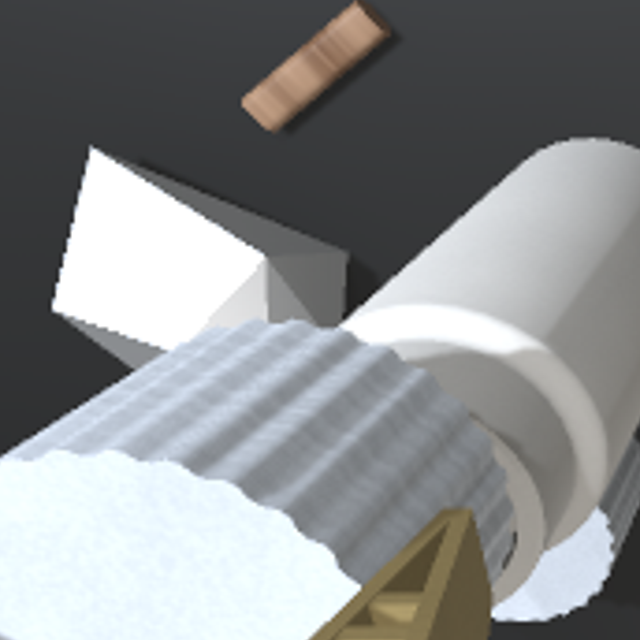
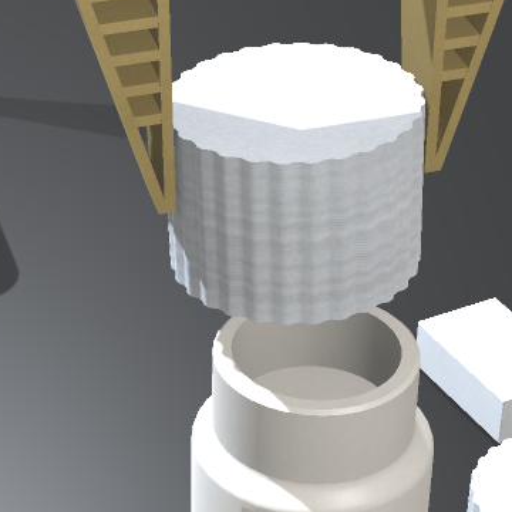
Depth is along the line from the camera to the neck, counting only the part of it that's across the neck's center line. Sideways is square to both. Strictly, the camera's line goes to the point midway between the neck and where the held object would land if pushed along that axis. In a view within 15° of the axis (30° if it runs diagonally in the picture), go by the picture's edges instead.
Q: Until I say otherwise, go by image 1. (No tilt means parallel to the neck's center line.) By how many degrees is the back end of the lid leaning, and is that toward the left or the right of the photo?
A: 3°, toward the left.

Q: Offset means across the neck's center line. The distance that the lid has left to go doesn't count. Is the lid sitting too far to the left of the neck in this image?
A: Yes

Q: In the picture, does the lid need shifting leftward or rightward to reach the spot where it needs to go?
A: It needs shifting rightward.

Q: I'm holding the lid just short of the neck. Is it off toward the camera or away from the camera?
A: It's off toward the camera.
